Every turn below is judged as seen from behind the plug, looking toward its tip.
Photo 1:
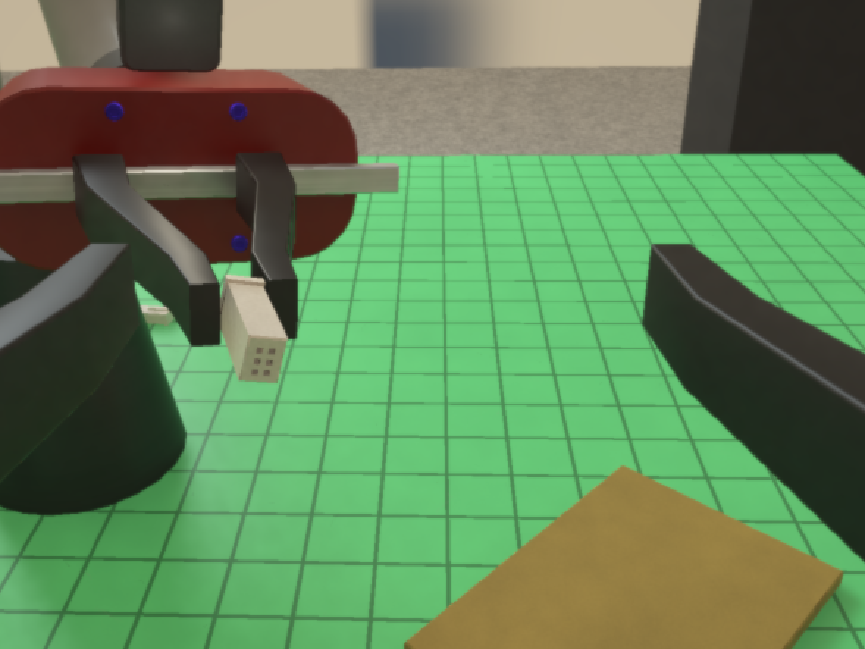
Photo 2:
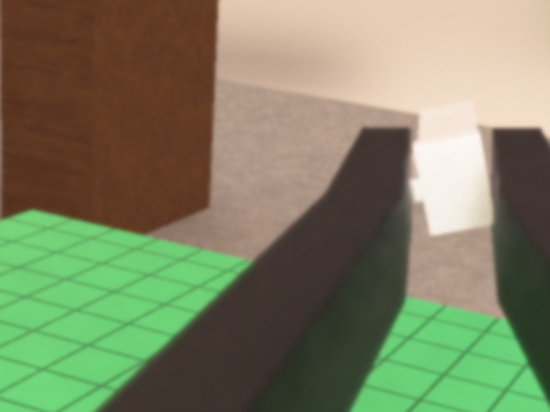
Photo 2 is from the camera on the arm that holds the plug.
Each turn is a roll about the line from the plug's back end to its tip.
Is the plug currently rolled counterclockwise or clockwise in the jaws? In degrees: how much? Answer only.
10 deg counterclockwise
